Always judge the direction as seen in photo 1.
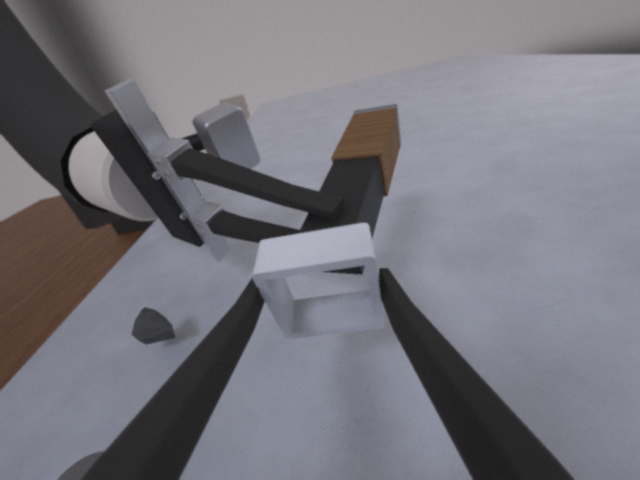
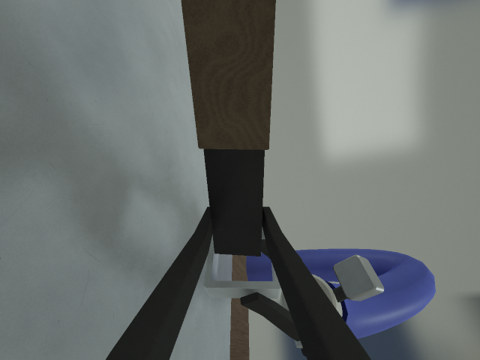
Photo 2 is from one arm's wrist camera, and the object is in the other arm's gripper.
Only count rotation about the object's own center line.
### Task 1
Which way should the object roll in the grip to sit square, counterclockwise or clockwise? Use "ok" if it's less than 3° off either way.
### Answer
Clockwise

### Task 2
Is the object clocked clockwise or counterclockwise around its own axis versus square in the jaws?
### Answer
Counterclockwise
